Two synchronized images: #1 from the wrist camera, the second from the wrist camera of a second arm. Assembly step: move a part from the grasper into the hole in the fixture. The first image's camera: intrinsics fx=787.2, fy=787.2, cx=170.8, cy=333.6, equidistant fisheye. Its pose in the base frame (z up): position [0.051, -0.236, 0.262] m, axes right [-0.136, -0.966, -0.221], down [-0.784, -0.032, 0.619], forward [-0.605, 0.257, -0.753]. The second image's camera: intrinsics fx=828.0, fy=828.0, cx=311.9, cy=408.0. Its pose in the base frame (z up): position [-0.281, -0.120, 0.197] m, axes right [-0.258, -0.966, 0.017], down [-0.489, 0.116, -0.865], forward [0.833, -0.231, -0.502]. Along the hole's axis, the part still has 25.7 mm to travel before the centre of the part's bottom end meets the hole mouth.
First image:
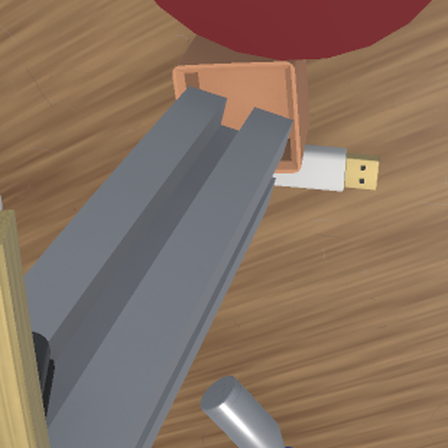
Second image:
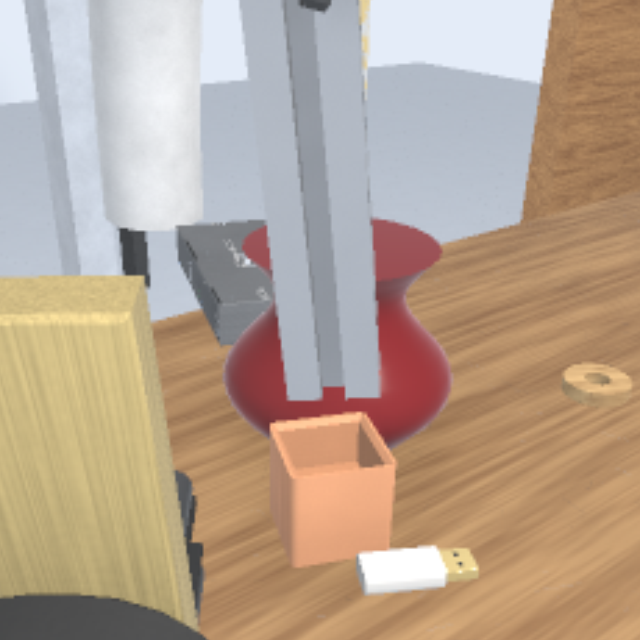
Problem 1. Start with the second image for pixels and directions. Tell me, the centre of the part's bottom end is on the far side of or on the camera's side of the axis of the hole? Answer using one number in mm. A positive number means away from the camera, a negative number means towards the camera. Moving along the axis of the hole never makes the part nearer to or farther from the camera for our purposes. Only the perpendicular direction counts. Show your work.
The second image: tip at [335, 376], hole at [330, 443]
The first image: tip at [228, 149], hole at [237, 119]
Let g be the gap along the axis, d the offset away from the second image's camera, and s the offset to the right in the second image
s ≈ 0.9 mm
In the second image it looks 22.8 mm out along the axis: 0.84 g + 0.54 d = 22.8
In the first image it looks 8.6 mm out along the axis: 0.42 g - 0.9 d - 0.12 s = 8.6
Solving: g = 25.7 mm, d = 2.3 mm
Answer: 2.3

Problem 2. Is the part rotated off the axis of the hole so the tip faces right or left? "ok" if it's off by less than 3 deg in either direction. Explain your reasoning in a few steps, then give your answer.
Tip at [335, 376]
50 mm back along its center line: [323, 236]
If it were straight, that would be at [340, 235]
The difference has a component of 17.1 px left
At about 3.21 px/mm, that's 17.1 / 3.21 = 5.3 mm
Its rear end leans asin(5.3 / 50) = 6° that way, so its tip points right
Answer: right

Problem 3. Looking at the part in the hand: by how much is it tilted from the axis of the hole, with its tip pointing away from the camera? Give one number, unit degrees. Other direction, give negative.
1

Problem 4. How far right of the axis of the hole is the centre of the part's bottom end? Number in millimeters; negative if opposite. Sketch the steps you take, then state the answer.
Tip at [335, 376], hole at [330, 443]
Gap along the axis ≈ 25.7 mm
Pushed straight in, it lands at [333, 440]
Its miss has a component of 2.5 px right
Scale that way ≈ 2.8 px/mm
Offset = 2.5 / 2.8 = 0.9 mm
Answer: 0.9

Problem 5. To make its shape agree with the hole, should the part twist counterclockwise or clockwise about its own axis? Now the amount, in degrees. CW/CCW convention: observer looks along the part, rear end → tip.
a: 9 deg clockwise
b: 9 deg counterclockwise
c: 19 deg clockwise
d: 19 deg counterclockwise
d

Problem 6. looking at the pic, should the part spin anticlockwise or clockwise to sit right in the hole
anticlockwise
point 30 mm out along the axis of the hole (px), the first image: [221, 162]
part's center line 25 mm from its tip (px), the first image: [202, 189]
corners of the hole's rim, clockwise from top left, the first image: [182, 75], [284, 71], [291, 164], [195, 165]
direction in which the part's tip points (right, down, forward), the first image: [0.33, -0.60, 0.73]
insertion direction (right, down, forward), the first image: [0.22, -0.62, 0.75]
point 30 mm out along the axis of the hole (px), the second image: [333, 368]
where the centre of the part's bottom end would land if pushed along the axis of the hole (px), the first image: [242, 114]
